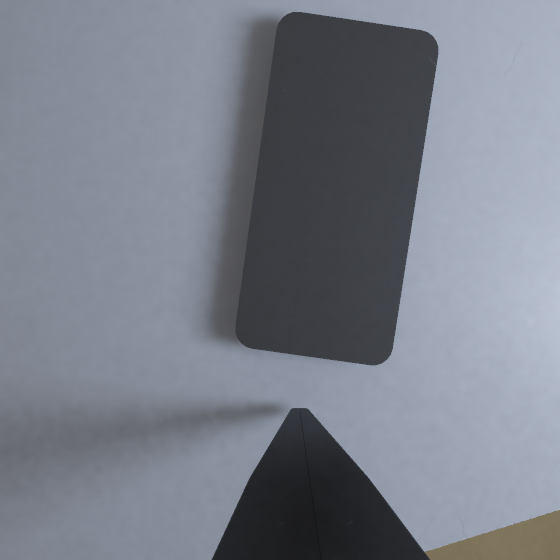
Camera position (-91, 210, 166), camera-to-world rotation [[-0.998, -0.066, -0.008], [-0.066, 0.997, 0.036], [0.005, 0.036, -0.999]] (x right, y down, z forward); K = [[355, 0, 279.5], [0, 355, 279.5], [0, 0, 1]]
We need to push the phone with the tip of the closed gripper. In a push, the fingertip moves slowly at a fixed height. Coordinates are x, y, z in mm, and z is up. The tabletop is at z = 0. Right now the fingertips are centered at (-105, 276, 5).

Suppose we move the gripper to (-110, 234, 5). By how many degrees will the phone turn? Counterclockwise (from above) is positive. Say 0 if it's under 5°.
0

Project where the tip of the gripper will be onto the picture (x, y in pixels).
(314, 321)

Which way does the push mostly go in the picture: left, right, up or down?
up

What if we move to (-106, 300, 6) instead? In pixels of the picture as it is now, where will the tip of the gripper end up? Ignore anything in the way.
(296, 463)

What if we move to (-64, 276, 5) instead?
(210, 405)
